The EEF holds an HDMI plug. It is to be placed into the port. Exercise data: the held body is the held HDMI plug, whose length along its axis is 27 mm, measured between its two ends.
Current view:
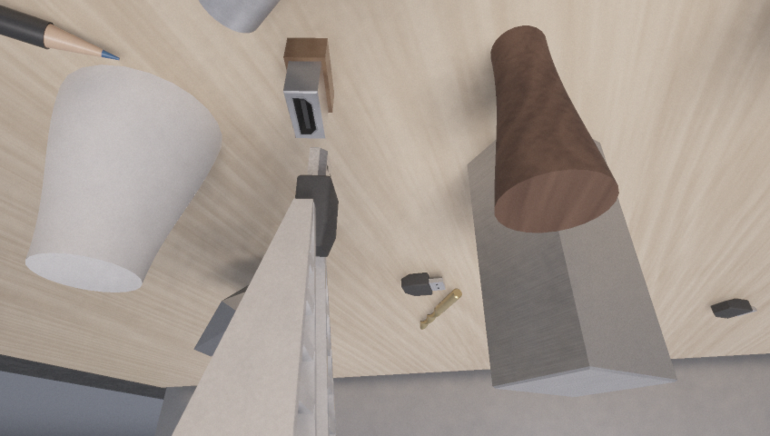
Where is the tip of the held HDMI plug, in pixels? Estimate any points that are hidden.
[322, 158]
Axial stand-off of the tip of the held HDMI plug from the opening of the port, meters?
0.0111 m
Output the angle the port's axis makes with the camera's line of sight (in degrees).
47 degrees
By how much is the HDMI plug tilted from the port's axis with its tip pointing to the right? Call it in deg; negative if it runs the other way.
-1
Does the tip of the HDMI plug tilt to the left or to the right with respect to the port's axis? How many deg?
Left, 1 degree
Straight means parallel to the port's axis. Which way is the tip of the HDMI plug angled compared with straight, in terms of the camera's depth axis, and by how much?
Toward the camera, 13°
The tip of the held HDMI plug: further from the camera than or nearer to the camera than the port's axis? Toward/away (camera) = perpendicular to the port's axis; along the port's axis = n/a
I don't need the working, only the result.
Further
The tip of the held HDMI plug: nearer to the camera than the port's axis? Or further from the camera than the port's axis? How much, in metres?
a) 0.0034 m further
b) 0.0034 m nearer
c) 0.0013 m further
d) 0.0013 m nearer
a
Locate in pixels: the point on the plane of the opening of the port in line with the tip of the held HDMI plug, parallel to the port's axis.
[325, 128]
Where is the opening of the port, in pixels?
[305, 117]
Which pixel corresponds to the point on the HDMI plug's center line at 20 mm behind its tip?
[316, 226]
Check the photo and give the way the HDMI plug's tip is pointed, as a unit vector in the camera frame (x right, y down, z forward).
[0.03, -0.95, 0.30]
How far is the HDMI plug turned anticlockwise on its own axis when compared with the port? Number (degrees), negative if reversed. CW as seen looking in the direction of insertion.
0
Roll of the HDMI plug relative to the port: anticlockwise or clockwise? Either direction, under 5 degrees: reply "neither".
neither
